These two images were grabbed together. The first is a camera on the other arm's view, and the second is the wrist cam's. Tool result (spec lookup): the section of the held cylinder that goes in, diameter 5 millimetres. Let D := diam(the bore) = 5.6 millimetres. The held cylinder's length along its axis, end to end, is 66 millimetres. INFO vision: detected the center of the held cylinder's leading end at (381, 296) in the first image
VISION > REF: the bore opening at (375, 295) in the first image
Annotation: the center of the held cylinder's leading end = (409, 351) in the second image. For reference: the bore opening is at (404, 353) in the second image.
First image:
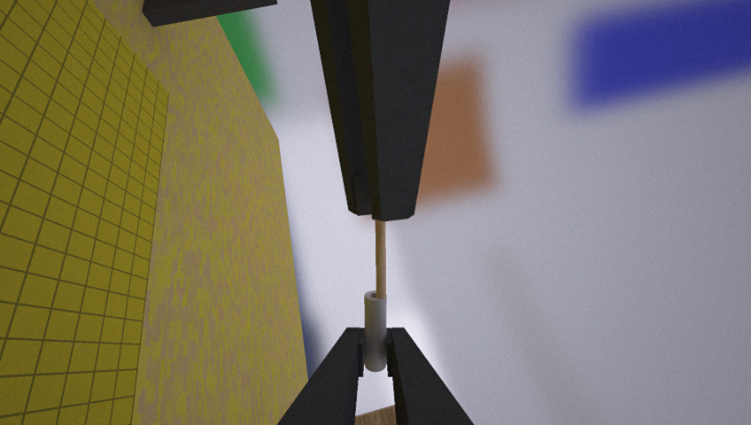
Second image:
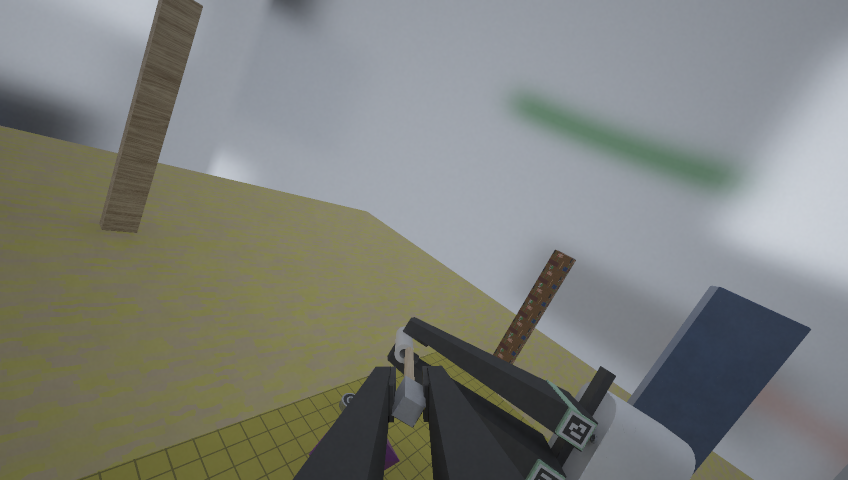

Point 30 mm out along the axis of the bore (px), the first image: (375, 236)
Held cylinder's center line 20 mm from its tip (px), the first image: (380, 257)
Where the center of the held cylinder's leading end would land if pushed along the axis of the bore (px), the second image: (409, 351)
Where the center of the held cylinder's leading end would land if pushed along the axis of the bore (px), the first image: (381, 296)
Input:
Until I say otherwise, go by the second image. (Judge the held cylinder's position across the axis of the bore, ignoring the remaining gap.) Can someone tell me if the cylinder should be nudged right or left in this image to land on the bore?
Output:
It should be nudged left.
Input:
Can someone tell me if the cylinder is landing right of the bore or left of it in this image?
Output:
It's landing right of it.
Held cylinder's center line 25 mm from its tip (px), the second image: (409, 368)
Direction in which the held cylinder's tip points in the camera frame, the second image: [-0.04, -0.01, 1.00]
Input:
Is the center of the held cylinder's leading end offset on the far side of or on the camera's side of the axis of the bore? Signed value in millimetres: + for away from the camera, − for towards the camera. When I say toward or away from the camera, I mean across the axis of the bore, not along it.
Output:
-1
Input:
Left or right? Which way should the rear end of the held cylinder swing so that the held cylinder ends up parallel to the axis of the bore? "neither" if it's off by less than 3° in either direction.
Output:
neither
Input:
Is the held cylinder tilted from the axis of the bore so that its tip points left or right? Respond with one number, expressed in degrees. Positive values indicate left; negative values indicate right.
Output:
-1
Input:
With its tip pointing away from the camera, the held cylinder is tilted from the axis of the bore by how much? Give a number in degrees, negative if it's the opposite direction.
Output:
0
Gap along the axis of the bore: 0 mm
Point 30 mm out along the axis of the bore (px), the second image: (404, 375)
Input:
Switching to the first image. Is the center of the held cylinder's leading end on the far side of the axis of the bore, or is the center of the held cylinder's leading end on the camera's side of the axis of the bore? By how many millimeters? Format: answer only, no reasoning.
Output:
2 mm to the camera's side
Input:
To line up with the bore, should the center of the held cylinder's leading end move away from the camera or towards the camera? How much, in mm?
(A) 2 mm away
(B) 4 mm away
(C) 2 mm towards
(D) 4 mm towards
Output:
A
